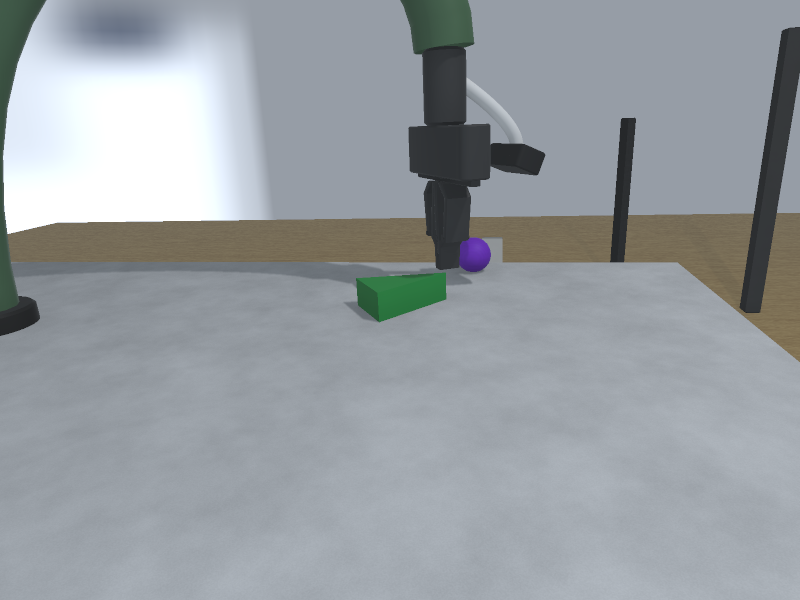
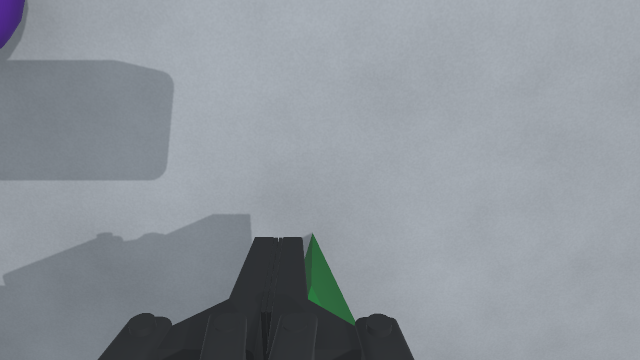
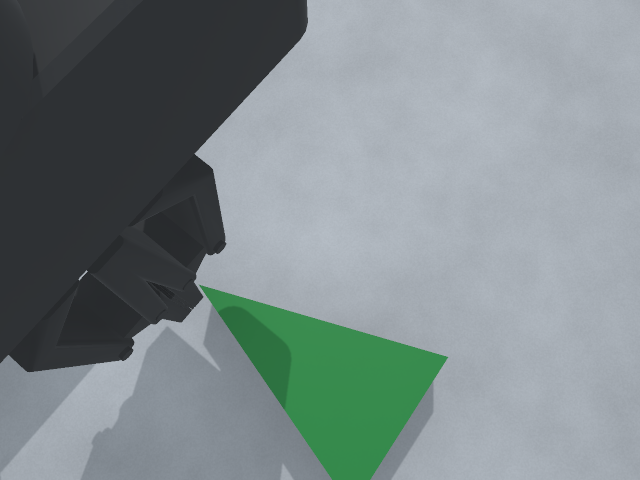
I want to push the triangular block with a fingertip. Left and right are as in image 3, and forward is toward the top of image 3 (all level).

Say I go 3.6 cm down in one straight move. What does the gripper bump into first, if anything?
The triangular block
